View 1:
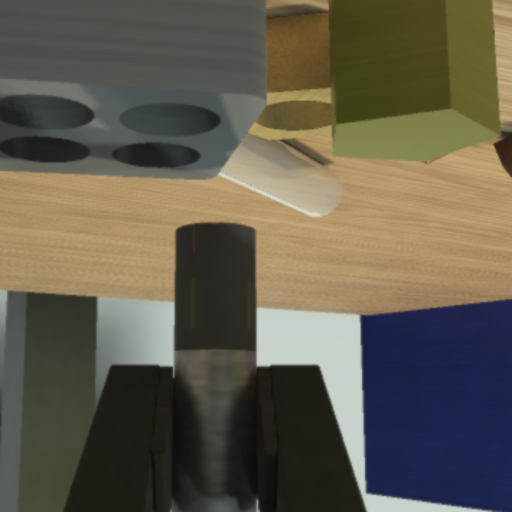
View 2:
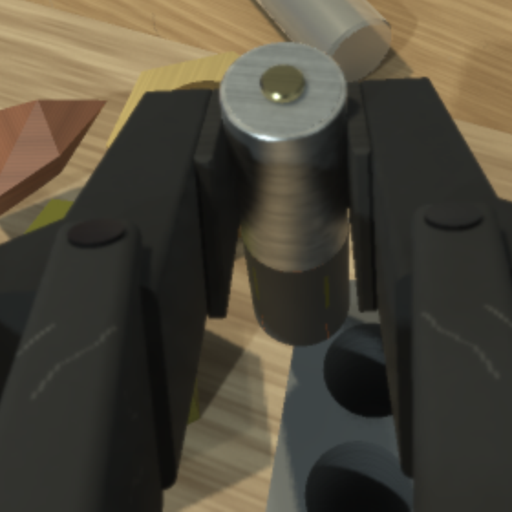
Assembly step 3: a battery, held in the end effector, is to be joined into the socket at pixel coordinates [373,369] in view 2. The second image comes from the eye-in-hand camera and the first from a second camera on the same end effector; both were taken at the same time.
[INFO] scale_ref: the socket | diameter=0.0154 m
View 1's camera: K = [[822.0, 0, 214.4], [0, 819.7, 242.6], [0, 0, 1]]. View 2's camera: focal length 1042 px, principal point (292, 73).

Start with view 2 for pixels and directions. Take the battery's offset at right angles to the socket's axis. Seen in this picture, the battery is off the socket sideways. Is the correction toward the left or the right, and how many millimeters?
Toward the right, 10 mm
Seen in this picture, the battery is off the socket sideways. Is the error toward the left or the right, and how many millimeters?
Toward the left, 10 mm
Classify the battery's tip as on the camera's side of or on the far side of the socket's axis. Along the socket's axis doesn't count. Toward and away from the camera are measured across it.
far side
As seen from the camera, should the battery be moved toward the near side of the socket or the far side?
near
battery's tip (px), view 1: (215, 229)
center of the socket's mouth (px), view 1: (156, 155)
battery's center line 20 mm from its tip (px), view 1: (215, 342)
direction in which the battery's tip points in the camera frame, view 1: [0.00, -0.98, 0.18]
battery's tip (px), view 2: (301, 302)
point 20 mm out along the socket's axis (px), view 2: (374, 306)
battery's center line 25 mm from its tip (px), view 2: (293, 210)
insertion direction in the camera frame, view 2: [0.05, 0.65, 0.76]
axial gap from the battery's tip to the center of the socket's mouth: 12 mm
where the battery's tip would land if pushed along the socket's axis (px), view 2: (305, 339)
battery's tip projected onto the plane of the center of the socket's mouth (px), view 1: (215, 164)
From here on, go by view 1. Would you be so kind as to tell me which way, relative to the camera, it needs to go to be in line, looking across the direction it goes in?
Toward the camera
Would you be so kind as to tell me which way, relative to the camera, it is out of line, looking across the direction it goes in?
Away from the camera
